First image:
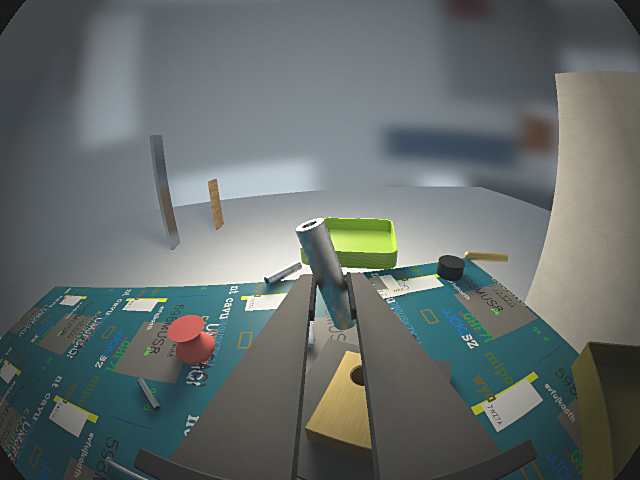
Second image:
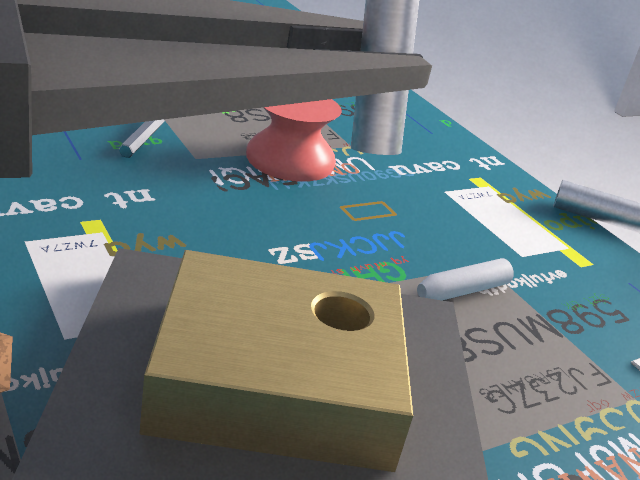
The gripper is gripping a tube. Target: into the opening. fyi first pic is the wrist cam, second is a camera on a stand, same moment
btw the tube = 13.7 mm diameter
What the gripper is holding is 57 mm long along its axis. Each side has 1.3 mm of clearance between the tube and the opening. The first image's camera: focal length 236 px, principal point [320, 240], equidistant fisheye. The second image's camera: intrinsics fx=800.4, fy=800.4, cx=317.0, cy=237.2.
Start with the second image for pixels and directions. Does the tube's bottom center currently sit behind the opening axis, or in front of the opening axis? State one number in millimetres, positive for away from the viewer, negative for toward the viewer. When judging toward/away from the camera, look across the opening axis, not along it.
12.9
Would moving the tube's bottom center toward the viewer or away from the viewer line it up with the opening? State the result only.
toward
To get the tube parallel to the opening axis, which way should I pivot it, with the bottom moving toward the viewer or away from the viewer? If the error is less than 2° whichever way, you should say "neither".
away
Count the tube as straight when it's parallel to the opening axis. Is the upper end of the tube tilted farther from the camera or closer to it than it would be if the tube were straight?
farther
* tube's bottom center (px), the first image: [346, 321]
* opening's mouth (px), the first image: [363, 375]
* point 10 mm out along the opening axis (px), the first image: [365, 366]
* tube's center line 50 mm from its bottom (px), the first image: [314, 238]
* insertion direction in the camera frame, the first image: [0.05, 0.93, 0.37]
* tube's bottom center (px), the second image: [375, 150]
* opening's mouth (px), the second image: [342, 310]
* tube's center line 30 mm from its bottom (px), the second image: [388, 35]
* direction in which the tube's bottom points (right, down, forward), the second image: [-0.09, 0.96, 0.27]
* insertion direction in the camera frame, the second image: [-0.17, 0.84, 0.51]
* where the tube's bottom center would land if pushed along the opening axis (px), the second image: [344, 284]
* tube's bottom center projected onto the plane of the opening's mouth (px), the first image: [345, 369]
